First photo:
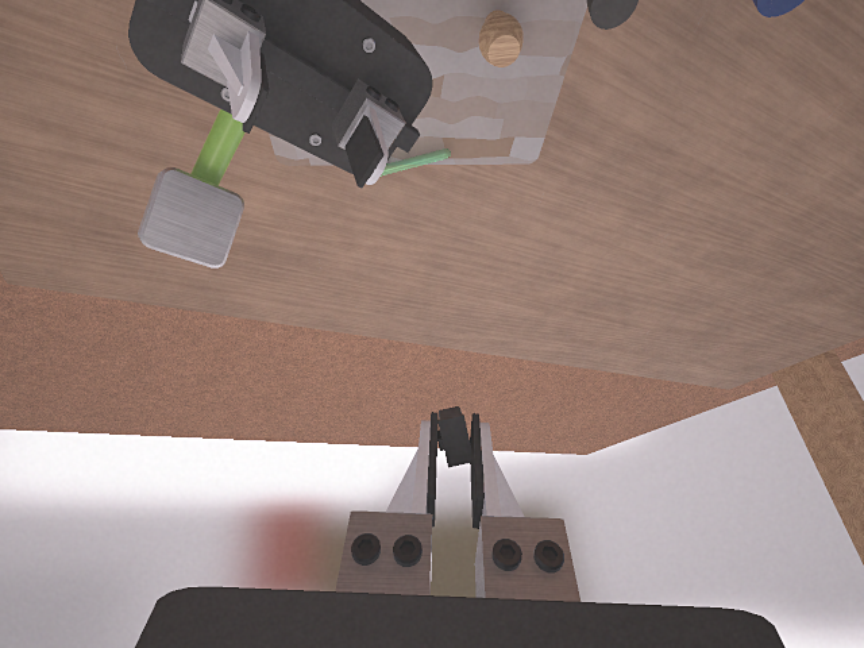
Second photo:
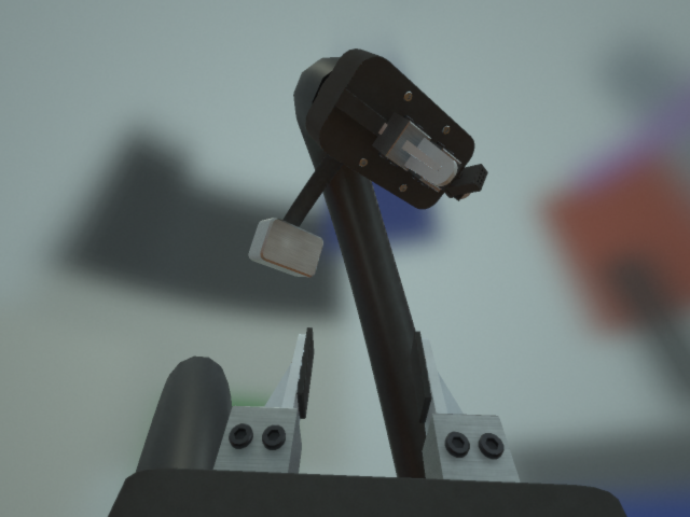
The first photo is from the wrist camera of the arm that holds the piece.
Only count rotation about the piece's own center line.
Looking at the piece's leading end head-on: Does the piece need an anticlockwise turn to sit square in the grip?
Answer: yes

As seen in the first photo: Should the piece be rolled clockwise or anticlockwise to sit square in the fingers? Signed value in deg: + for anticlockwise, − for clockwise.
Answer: -14

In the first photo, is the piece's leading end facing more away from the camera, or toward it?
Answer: away
